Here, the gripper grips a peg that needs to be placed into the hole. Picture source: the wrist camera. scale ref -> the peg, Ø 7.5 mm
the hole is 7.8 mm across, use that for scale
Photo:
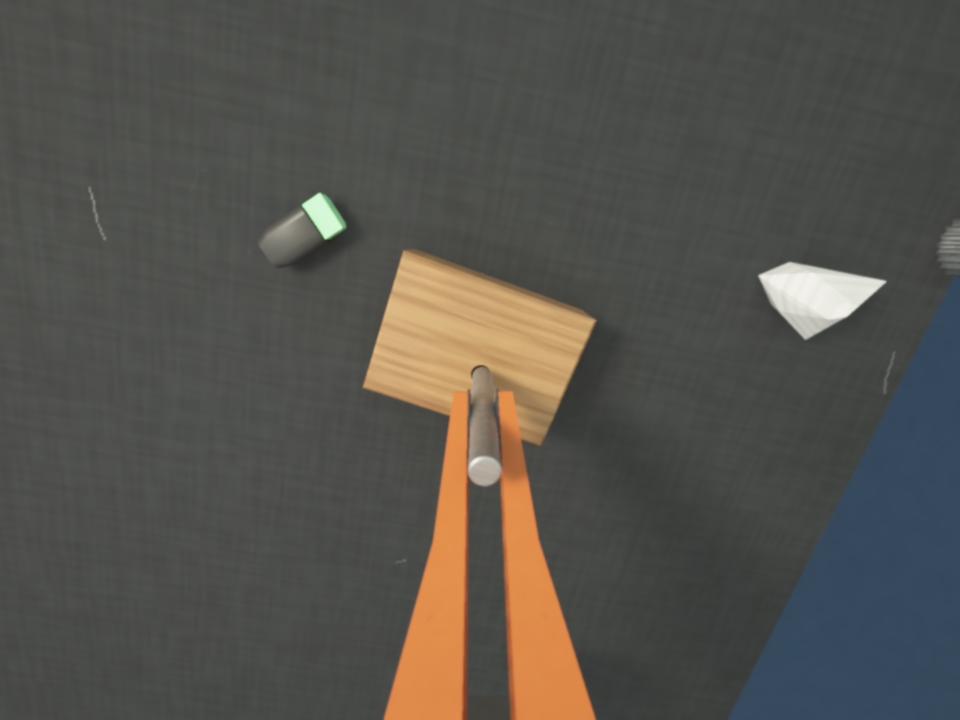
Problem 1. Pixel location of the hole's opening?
(480, 374)
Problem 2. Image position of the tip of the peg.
(482, 376)
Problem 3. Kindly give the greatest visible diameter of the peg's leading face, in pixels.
17
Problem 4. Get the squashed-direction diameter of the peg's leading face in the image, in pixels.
16
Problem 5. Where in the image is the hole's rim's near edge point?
(480, 364)
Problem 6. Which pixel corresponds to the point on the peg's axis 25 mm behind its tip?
(483, 400)
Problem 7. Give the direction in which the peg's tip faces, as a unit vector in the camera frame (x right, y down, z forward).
[0.00, -0.28, 0.96]
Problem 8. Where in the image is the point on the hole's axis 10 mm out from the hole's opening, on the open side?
(481, 383)
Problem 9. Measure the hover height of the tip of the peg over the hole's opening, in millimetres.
0.1
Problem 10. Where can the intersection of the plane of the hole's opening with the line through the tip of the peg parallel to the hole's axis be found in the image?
(482, 375)
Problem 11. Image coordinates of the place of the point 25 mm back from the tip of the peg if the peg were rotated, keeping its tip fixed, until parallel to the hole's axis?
(483, 400)
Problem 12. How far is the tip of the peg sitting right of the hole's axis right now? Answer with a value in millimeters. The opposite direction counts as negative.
0.6
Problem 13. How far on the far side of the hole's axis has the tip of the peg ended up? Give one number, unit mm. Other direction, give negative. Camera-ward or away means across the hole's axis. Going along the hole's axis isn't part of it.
0.5
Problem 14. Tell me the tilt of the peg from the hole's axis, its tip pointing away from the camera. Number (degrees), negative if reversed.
0
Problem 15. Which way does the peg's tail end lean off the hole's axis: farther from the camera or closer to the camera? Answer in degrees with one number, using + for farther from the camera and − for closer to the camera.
0
